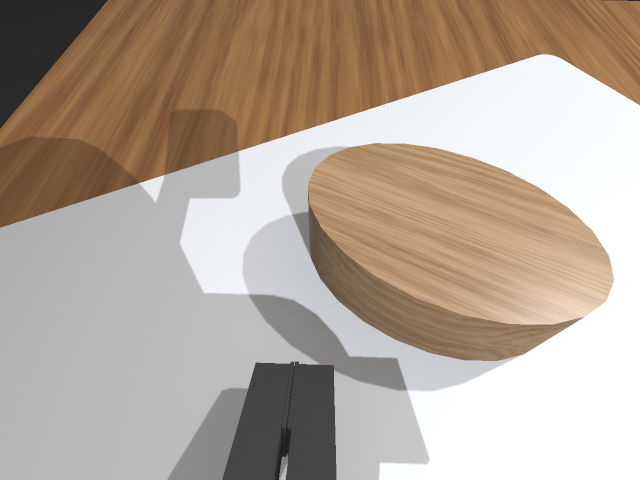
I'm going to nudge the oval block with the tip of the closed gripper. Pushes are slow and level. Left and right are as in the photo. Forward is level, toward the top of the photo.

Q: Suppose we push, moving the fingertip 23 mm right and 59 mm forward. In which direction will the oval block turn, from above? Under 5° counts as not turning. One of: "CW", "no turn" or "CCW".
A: CW

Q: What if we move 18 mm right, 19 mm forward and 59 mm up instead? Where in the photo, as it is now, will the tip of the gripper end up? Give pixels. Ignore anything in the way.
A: (362, 224)
